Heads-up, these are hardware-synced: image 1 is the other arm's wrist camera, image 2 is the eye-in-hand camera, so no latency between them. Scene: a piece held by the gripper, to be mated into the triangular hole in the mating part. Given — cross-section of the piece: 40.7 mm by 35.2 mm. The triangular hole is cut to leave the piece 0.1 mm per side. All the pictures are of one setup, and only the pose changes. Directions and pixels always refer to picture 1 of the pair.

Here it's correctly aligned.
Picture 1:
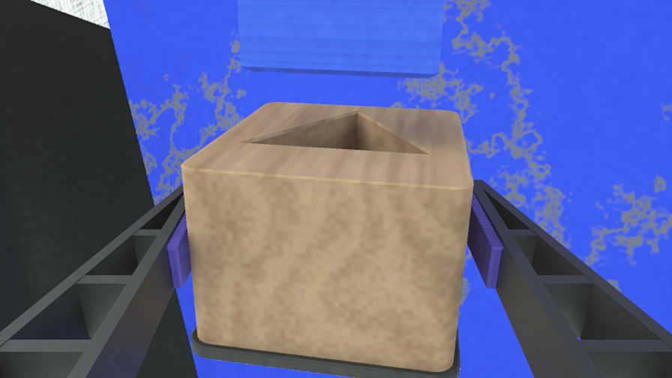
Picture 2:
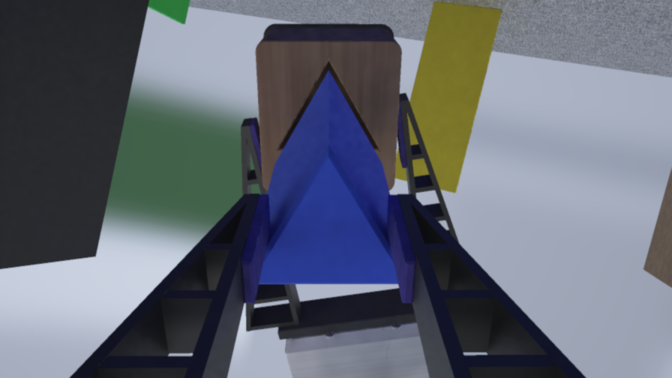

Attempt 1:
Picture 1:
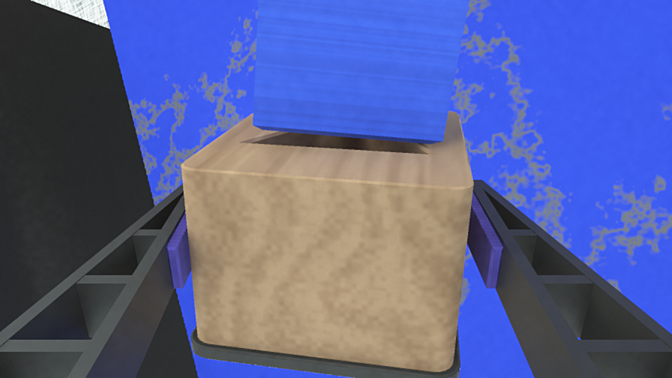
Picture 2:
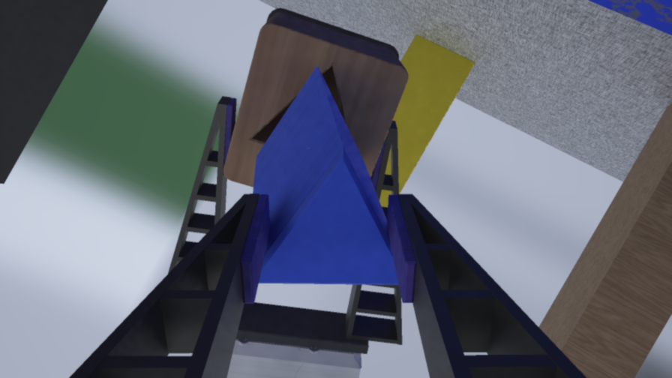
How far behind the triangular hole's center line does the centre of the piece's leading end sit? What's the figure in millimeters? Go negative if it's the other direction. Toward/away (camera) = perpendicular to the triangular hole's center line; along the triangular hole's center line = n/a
0
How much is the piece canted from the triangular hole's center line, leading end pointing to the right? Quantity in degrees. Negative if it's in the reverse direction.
-5.3
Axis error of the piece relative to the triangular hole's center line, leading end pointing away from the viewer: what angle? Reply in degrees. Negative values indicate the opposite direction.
0.9

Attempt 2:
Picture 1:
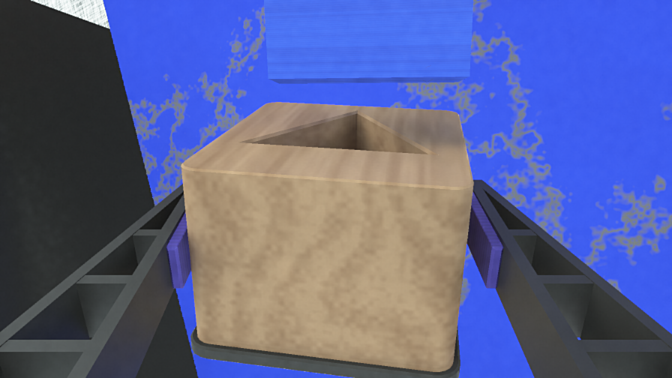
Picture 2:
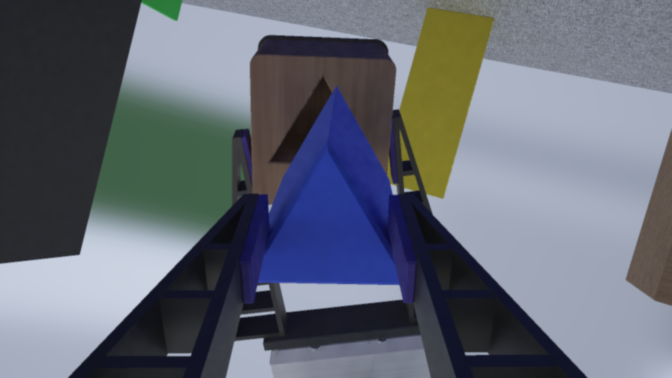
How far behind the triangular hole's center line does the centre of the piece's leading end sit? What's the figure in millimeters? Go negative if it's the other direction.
-1
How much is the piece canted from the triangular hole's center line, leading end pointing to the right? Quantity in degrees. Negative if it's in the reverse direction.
2.2
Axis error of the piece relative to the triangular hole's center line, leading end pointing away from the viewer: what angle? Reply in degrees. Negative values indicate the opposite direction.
-4.7

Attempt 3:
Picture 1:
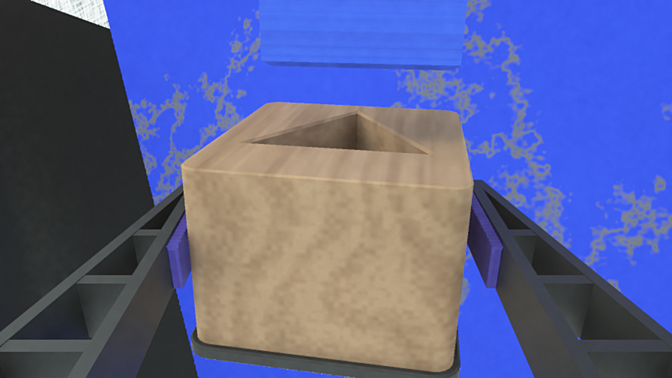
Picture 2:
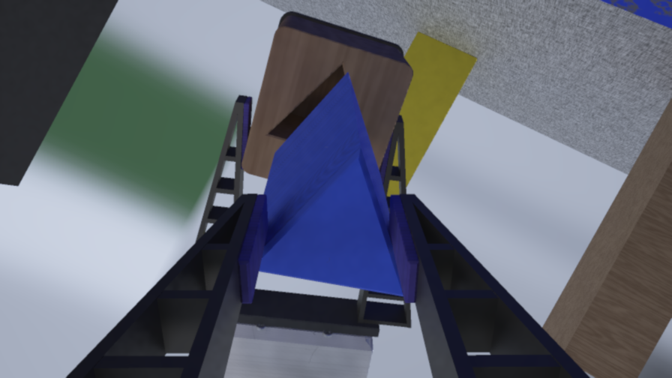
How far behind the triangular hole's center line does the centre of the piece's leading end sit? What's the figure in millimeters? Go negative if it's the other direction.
1
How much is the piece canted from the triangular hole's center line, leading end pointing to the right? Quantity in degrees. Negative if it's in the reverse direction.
0.0
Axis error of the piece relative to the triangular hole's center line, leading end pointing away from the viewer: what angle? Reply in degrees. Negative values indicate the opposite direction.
0.0

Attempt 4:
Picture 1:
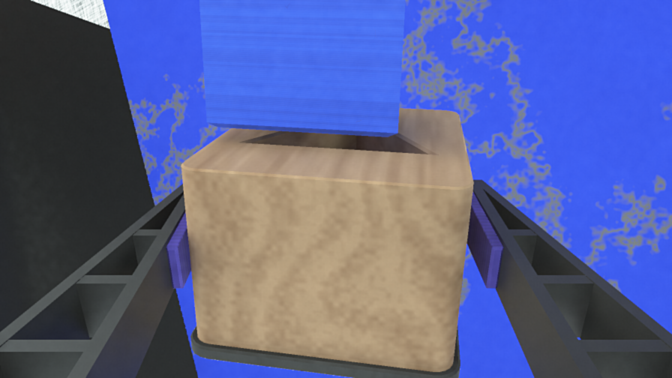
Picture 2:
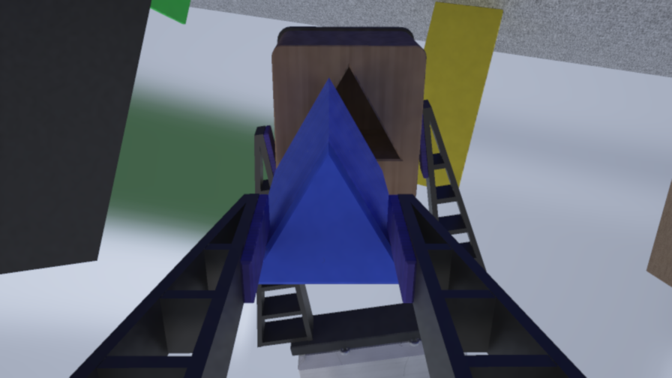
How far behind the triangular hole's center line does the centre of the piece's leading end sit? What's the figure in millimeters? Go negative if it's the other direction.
-2
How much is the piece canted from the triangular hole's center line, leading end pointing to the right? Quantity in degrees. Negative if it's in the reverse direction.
-0.3
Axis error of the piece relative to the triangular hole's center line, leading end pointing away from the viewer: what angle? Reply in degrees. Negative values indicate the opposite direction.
-2.2

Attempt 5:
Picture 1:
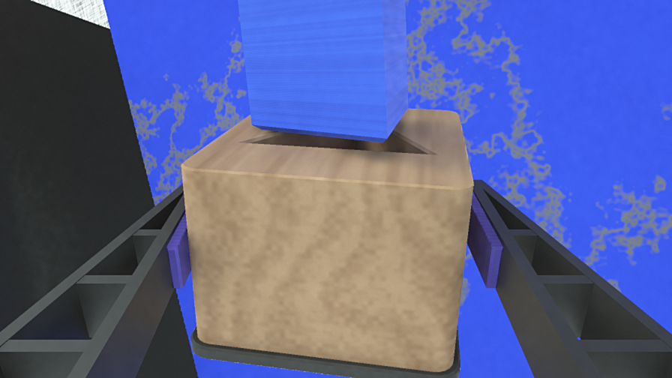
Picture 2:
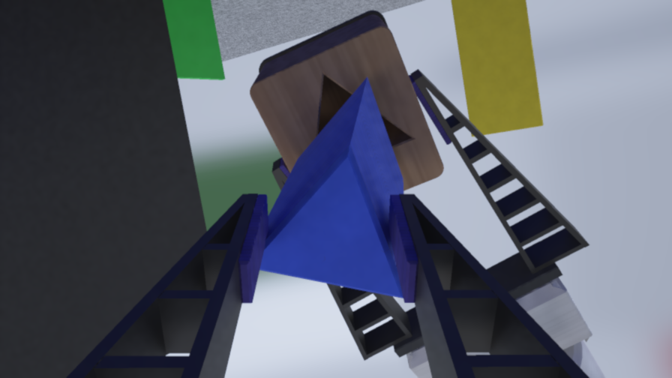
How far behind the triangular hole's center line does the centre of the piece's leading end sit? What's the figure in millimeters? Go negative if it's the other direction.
-3
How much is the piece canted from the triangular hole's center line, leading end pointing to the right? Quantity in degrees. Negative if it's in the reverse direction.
4.6
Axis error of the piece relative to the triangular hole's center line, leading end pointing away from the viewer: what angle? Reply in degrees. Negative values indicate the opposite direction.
-4.9
